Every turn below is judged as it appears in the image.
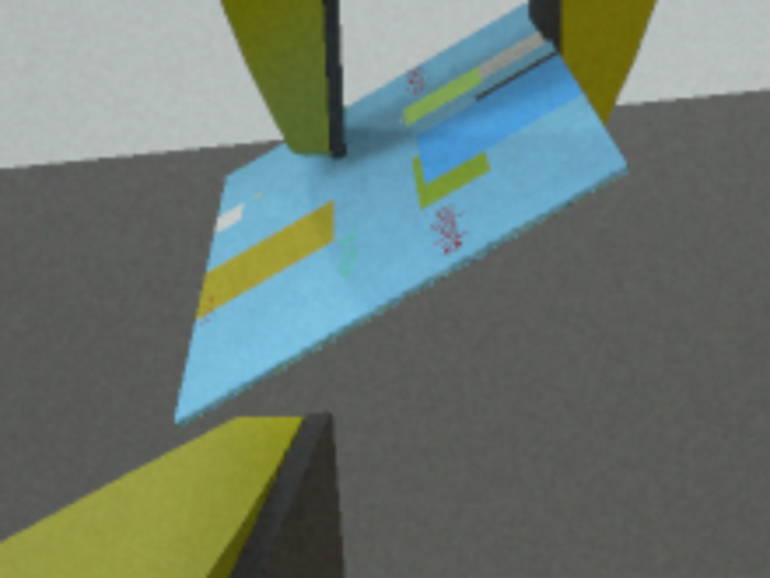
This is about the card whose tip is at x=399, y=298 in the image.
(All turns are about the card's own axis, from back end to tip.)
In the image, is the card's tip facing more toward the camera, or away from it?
toward
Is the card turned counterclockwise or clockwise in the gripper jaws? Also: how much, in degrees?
counterclockwise, 30°
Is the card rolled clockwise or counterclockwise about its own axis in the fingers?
counterclockwise
